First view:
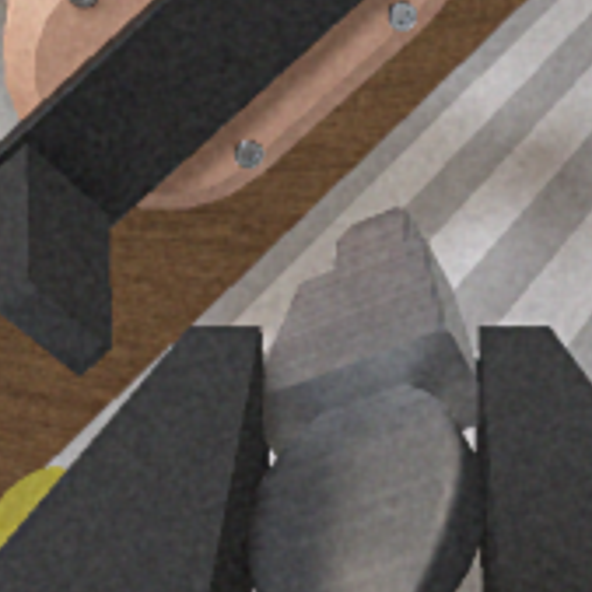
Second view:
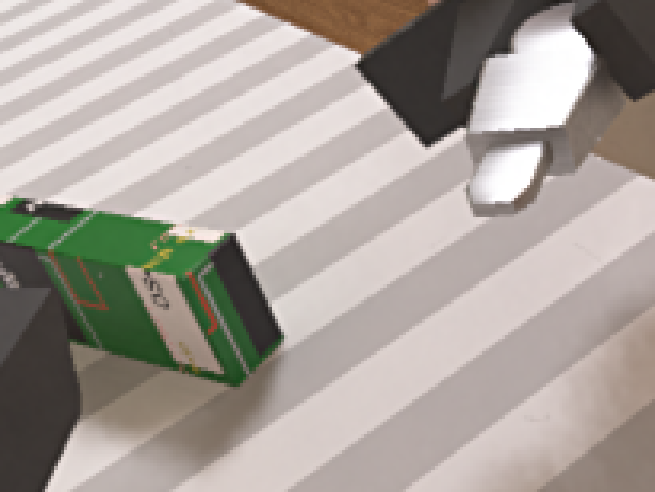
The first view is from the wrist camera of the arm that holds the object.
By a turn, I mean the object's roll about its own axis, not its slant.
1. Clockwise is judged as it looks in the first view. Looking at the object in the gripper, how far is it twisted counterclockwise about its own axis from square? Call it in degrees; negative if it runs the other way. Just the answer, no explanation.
24.6
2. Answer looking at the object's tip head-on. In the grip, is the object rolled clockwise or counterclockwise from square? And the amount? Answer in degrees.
Clockwise, 24.6 degrees
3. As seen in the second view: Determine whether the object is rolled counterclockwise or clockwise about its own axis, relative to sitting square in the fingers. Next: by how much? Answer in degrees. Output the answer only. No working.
Clockwise, 24.6 degrees
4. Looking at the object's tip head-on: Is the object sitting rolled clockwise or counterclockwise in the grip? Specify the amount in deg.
Clockwise, 24.6 degrees
